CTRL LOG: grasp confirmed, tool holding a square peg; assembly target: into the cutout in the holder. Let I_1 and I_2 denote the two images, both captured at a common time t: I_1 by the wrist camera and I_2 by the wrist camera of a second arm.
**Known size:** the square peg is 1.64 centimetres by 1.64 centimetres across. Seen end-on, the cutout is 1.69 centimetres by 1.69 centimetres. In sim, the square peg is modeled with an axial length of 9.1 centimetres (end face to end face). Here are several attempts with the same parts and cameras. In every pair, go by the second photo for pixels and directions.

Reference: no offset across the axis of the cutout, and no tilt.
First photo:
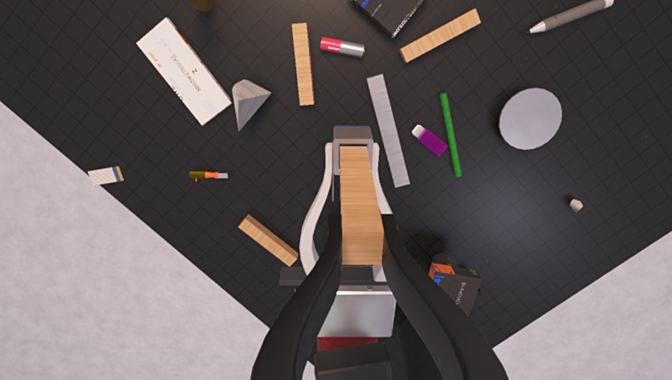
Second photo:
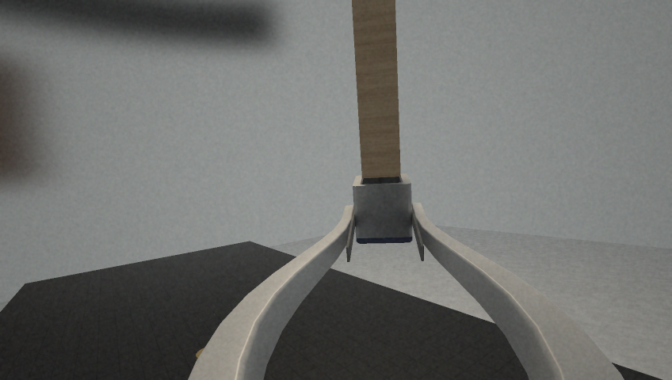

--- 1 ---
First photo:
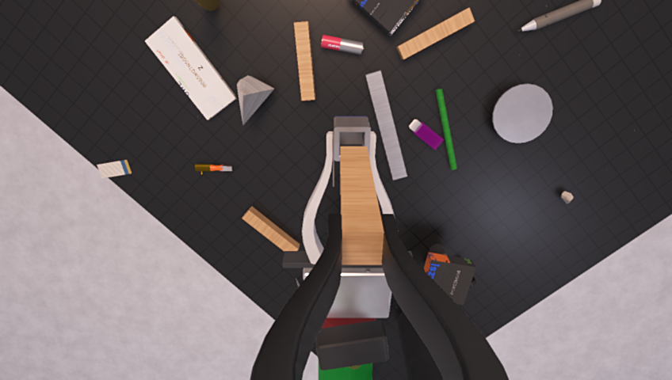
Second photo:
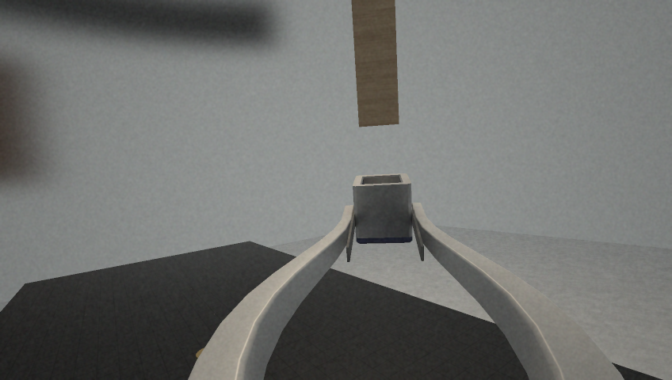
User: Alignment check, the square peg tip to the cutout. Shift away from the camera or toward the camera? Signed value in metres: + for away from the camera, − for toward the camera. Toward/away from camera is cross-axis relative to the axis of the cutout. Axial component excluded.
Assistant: -0.0001
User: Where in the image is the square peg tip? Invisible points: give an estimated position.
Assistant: (378, 124)
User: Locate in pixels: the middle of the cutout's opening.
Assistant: (381, 179)
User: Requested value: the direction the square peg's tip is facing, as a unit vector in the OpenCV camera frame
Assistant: [0.08, 0.97, 0.22]
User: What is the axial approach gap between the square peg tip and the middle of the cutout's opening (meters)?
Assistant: 0.0243 m
